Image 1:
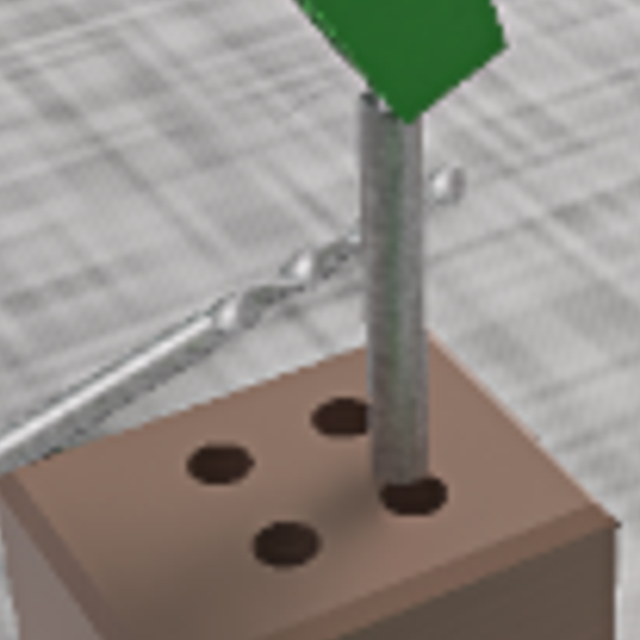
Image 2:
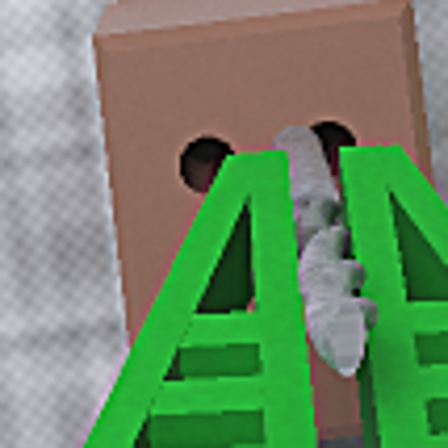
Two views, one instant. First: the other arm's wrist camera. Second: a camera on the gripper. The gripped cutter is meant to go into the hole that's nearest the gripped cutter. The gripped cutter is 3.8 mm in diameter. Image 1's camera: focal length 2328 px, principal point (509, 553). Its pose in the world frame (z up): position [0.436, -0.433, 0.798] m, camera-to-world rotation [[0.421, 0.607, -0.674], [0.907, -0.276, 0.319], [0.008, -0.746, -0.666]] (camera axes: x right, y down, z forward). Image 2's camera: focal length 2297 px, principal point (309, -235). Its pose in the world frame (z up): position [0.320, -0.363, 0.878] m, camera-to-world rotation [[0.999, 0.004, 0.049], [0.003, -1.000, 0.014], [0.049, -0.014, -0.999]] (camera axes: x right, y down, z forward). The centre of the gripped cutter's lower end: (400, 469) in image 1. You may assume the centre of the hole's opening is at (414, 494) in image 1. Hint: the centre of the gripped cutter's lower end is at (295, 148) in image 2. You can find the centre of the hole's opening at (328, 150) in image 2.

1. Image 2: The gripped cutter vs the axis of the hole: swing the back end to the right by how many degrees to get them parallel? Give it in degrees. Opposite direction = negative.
0.0

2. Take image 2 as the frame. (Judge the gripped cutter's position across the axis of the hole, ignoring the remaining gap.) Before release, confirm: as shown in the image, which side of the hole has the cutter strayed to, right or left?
Left

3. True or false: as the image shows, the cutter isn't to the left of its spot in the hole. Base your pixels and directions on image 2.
False

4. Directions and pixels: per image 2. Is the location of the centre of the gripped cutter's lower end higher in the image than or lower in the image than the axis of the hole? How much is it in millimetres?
0 mm
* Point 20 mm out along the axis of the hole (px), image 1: (407, 235)
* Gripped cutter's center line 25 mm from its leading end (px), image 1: (390, 138)
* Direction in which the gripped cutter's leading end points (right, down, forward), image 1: [-0.01, 0.75, 0.67]
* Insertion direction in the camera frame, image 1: [-0.01, 0.75, 0.67]
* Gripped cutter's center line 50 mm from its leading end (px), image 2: (334, 287)
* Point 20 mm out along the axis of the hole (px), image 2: (344, 195)
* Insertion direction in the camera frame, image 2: [-0.05, 0.01, 1.00]
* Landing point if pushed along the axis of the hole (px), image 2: (295, 148)
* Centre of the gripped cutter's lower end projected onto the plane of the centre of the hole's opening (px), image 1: (400, 471)
